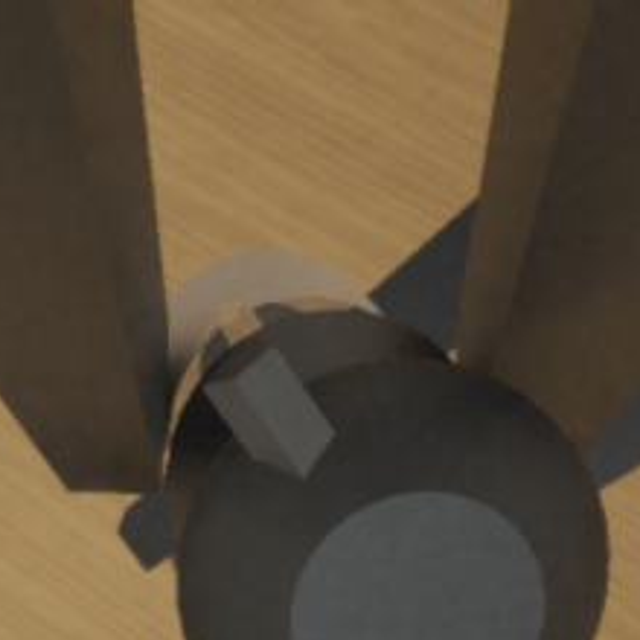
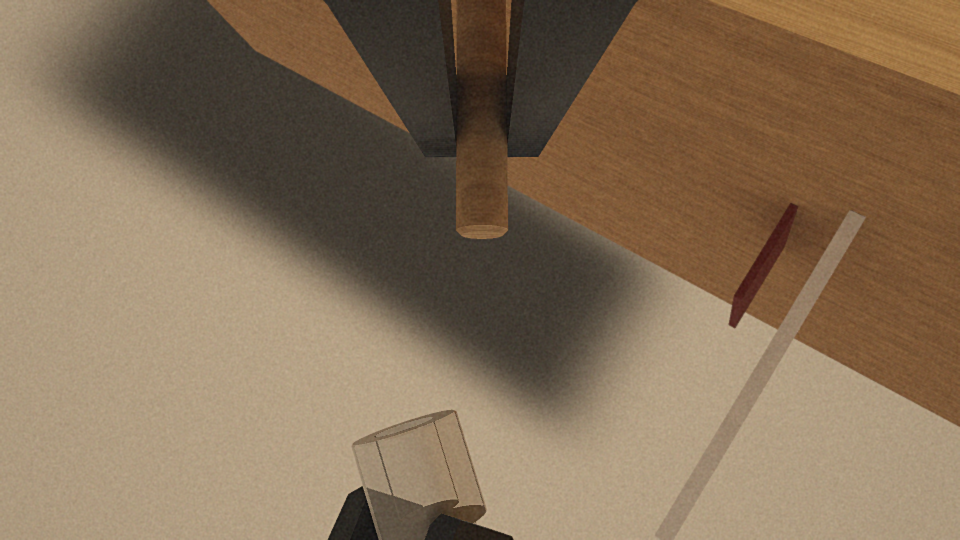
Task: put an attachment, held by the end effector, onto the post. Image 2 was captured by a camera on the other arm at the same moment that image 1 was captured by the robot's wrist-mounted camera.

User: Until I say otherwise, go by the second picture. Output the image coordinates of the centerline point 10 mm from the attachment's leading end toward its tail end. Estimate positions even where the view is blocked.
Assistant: [423, 489]
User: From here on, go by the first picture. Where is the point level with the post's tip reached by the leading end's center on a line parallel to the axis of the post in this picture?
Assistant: [253, 386]
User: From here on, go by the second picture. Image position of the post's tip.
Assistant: [482, 235]
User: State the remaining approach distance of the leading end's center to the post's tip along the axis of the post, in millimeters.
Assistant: 31.6 mm
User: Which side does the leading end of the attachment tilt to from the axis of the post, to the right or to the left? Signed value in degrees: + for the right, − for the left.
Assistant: -17.5
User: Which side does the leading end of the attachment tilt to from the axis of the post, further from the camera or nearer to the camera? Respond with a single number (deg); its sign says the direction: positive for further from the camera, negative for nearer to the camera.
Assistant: -3.1
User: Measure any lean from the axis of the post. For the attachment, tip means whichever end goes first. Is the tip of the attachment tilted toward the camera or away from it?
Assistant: toward
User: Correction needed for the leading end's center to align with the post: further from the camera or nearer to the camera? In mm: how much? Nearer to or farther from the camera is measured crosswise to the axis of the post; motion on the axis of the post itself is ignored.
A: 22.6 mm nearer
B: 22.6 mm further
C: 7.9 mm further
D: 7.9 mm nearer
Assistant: C
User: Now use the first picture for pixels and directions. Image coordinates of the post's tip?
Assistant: [256, 564]
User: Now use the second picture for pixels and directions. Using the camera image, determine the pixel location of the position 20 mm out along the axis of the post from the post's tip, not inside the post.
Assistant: [482, 352]
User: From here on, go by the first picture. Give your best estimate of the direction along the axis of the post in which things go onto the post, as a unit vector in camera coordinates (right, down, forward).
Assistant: [-0.02, -0.14, 0.99]
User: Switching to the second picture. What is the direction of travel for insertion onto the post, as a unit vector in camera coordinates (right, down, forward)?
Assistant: [0.00, -0.99, 0.14]
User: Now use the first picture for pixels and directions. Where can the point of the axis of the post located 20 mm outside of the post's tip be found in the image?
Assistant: [263, 576]
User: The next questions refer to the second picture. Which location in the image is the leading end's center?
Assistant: [403, 426]
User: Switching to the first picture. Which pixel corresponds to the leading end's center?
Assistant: [265, 370]
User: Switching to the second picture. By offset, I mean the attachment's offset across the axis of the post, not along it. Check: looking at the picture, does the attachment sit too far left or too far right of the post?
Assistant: Too far left
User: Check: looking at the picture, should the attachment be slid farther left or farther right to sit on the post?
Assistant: Farther right
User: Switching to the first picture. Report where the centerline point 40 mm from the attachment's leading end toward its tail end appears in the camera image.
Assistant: [378, 553]
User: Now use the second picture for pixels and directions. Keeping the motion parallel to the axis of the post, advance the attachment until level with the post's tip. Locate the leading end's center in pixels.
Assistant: [405, 225]
